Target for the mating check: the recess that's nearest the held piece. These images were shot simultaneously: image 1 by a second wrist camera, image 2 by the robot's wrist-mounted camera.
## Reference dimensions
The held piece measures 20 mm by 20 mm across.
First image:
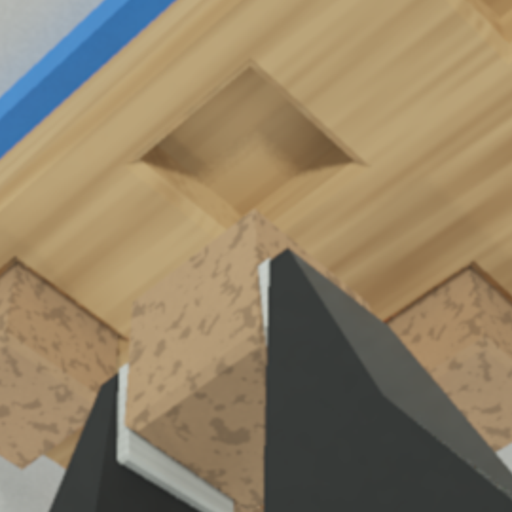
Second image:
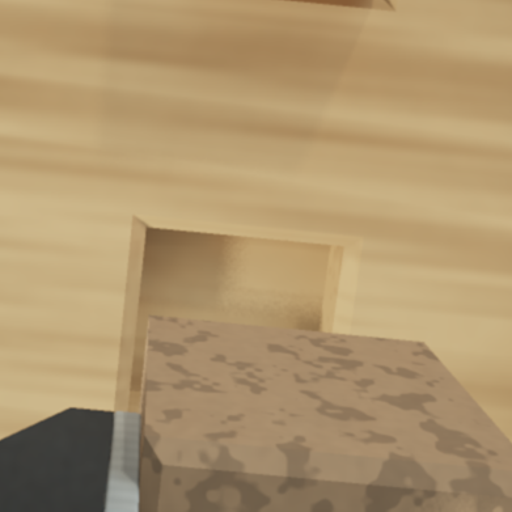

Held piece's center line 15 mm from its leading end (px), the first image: [253, 385]
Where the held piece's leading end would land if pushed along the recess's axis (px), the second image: [236, 334]
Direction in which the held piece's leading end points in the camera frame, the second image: [0.01, -0.17, 0.98]
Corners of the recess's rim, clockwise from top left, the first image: [138, 164], [249, 71], [355, 166], [244, 250]
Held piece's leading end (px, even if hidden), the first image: [250, 297]
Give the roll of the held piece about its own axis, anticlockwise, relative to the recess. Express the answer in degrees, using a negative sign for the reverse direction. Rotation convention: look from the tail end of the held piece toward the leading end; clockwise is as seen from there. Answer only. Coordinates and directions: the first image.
0
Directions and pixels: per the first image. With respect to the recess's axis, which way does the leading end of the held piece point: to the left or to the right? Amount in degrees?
0°
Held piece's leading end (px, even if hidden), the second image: [268, 451]
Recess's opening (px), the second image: [235, 336]
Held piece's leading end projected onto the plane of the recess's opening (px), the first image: [246, 167]
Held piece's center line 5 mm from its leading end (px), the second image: [276, 483]
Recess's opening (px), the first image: [246, 165]
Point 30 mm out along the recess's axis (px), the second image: [270, 471]
